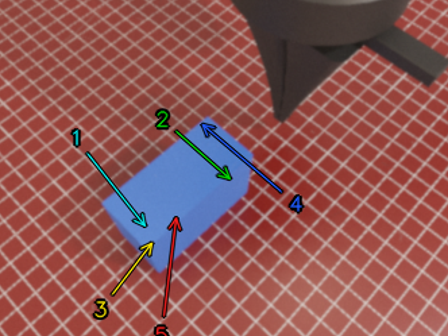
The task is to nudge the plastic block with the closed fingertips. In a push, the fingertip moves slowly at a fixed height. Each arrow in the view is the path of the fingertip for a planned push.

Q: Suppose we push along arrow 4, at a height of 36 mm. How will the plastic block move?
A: It slides, and turns counterclockwise by about 40° (seen from above).
